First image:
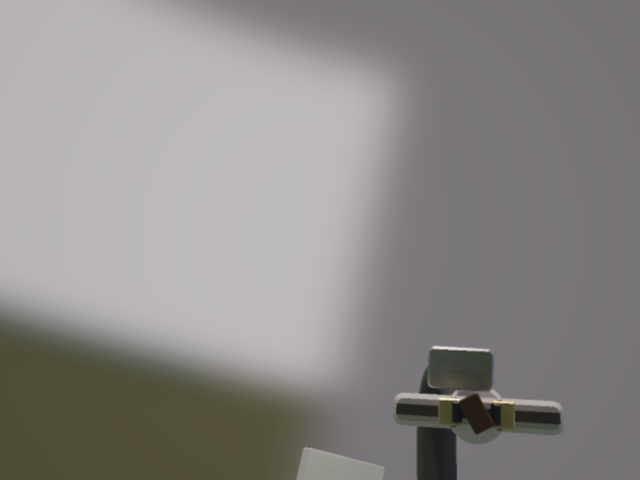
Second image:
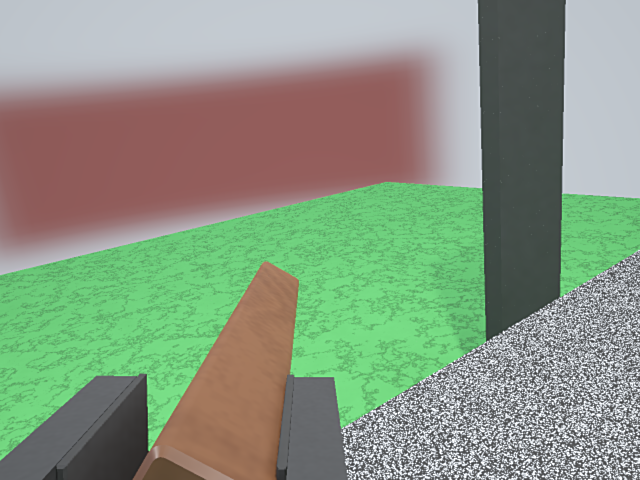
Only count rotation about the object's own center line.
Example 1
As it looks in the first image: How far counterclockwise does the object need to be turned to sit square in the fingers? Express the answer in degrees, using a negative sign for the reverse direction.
-29.4
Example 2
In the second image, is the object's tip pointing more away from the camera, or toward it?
Away
